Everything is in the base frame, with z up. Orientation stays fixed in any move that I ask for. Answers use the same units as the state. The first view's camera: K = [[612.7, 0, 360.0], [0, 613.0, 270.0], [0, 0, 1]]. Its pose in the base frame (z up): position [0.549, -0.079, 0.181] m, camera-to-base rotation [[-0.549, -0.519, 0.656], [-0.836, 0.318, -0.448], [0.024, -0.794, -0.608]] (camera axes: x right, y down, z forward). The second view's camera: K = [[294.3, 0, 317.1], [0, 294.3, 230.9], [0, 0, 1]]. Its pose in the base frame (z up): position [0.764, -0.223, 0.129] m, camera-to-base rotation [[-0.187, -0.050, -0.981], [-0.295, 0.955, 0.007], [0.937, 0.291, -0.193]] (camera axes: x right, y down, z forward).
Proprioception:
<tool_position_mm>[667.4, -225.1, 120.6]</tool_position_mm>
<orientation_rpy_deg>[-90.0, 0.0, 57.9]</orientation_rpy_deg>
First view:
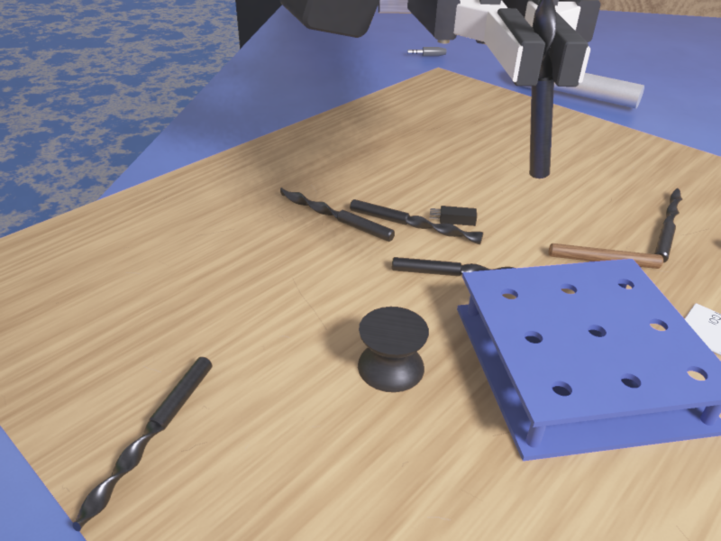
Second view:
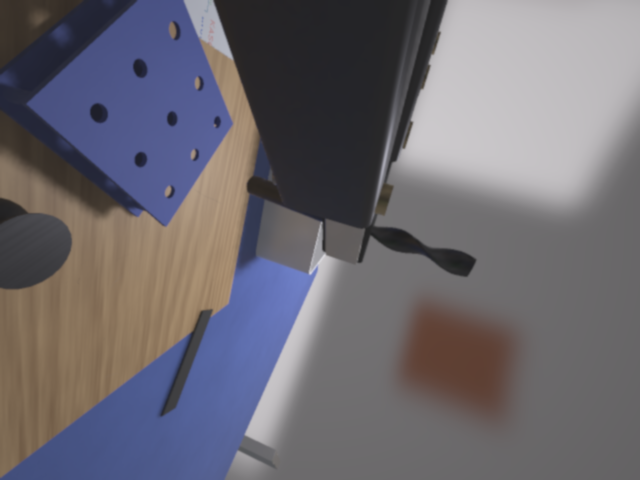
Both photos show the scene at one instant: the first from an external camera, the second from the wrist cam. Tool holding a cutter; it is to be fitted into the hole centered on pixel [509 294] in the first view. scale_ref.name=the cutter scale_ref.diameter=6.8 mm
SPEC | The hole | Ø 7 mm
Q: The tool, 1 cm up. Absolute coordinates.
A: [667.4, -225.1, 130.6]
